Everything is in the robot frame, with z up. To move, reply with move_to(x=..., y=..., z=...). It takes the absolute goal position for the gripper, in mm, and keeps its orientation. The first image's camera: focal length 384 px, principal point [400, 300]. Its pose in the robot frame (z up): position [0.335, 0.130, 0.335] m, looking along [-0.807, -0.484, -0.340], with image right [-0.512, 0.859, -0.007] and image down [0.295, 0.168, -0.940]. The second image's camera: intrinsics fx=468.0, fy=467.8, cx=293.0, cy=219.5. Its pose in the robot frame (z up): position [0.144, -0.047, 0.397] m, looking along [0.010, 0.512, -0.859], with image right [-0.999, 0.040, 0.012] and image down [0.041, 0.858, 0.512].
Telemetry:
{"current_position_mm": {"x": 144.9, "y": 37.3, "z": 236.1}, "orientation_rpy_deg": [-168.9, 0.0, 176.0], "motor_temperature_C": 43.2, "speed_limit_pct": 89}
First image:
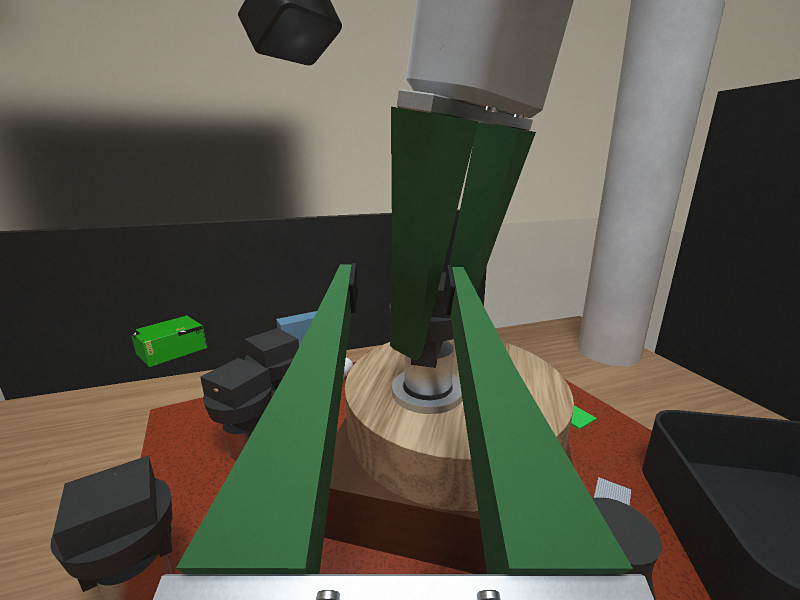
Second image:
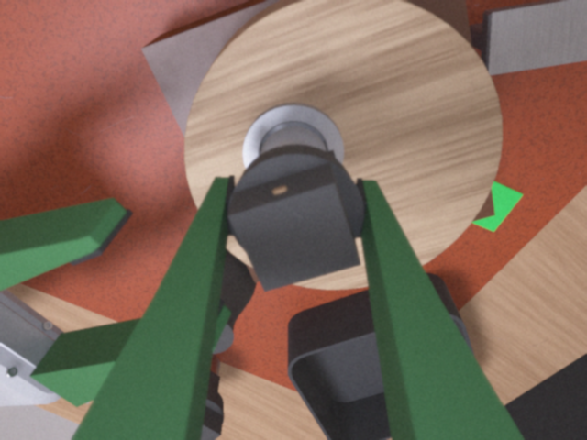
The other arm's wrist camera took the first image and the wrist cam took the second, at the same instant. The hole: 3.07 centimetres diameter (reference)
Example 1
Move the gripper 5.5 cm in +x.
move_to(x=199.9, y=37.3, z=236.1)
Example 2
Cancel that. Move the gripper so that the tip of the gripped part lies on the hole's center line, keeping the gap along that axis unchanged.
move_to(x=145.0, y=37.1, z=236.1)
